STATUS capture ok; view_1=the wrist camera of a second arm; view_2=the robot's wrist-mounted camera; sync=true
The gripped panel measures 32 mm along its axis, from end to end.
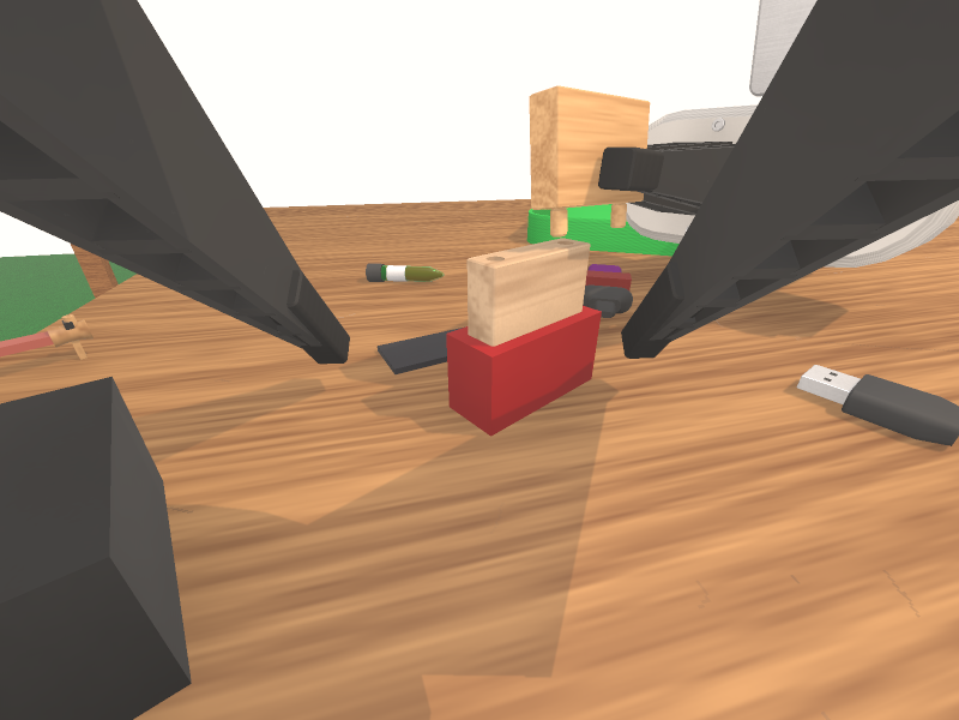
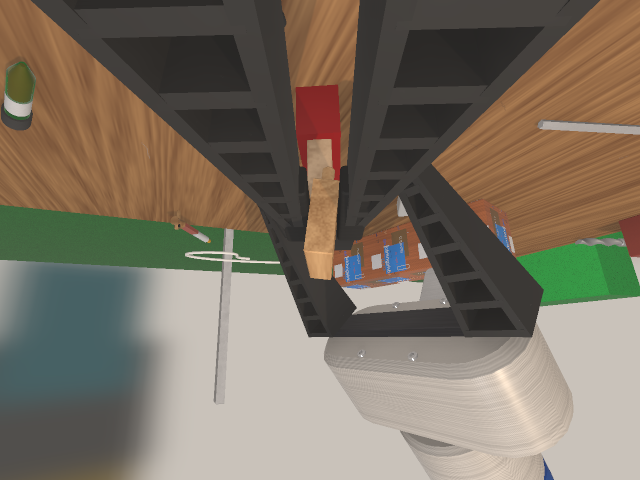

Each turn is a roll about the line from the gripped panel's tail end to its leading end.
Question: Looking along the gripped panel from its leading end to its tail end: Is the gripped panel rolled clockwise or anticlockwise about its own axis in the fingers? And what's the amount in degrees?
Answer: 0°
